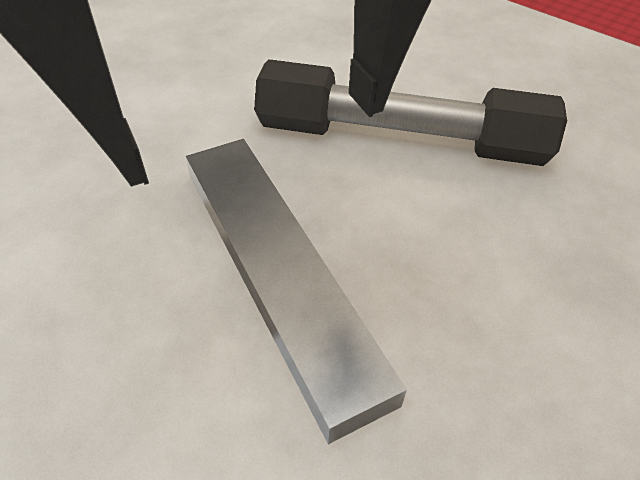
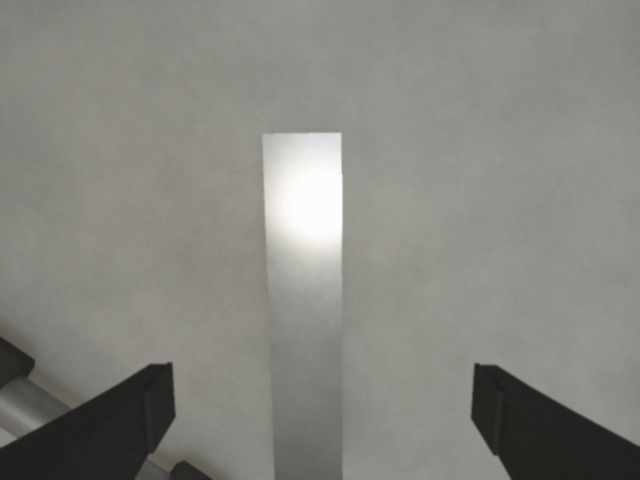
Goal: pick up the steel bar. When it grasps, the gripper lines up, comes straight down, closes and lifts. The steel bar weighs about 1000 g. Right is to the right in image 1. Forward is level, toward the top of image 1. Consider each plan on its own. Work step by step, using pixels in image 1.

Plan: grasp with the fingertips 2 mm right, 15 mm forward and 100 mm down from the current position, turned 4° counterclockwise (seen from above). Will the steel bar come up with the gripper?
Open fingertips: (199, 298) and (345, 234)
Their height above the table: 8 mm
Way in: clear.
The fingers overlap it by 10 mm from their tips.
Width at the pads: 38 mm
Once gripped, the pads press on it head-on.
Weight: about 1000 g
Center of mass: (278, 263), 1 mm horizontally from the middle of where it's gripped
The pads can hold that.
Answer: Yes

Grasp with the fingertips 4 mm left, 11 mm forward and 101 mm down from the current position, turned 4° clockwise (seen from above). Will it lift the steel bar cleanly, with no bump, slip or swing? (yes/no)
Open fingertips: (183, 296) and (339, 247)
Their height above the table: 6 mm
Way in: clear.
The fingers overlap it by 12 mm from their tips.
Width at the pads: 38 mm
Once gripped, the pads press on it head-on.
Weight: about 1000 g
Center of mass: (278, 263), 0 mm horizontally from the middle of where it's gripped
The pads can hold that.
Answer: yes

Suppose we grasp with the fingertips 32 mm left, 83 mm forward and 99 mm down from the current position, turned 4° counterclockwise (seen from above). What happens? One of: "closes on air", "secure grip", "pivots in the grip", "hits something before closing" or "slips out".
Open fingertips: (158, 200) and (289, 152)
Their height above the table: 9 mm
Way in: clear.
The fingers overlap it by 10 mm from their tips.
Width at the pads: 38 mm
Once gripped, the pads press on it head-on.
Weight: about 1000 g
Center of mass: (278, 263), 77 mm horizontally from the middle of where it's gripped
That's more twist than the pads can resist.
Answer: pivots in the grip

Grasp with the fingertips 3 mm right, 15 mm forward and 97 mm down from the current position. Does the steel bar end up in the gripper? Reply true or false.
Open fingertips: (199, 291) and (350, 235)
Their height above the table: 10 mm
Way in: clear.
The fingers overlap it by 8 mm from their tips.
Width at the pads: 38 mm
Once gripped, the pads press on it head-on.
Weight: about 1000 g
Center of mass: (278, 263), 0 mm horizontally from the middle of where it's gripped
The pads can hold that.
Answer: true

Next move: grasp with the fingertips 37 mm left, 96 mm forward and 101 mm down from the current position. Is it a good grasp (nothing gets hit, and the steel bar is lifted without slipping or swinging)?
Open fingertips: (152, 185) and (284, 145)
Their height above the table: 6 mm
Way in: a finger hits the dumbbell at (289, 117).
Answer: No

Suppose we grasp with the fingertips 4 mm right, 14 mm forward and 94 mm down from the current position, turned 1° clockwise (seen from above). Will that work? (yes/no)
Open fingertips: (199, 287) and (353, 232)
Their height above the table: 14 mm
Way in: clear.
The fingers overlap it by 5 mm from their tips.
Width at the pads: 38 mm
Once gripped, the pads press on it head-on.
Weight: about 1000 g
Center of mass: (278, 263), 0 mm horizontally from the middle of where it's gripped
The pads can hold that.
Answer: yes
